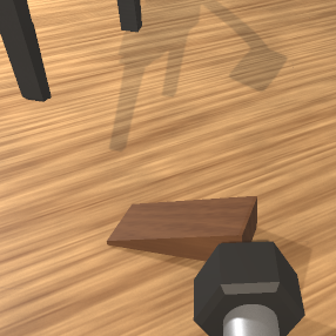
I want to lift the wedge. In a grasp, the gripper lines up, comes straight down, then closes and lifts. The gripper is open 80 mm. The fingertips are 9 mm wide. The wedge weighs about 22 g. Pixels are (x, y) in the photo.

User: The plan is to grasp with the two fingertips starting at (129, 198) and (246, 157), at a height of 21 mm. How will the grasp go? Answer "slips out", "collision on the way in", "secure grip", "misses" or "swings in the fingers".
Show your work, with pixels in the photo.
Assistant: Way in: clear.
Between the pads: nothing. They close 11 mm short of it.
Answer: misses
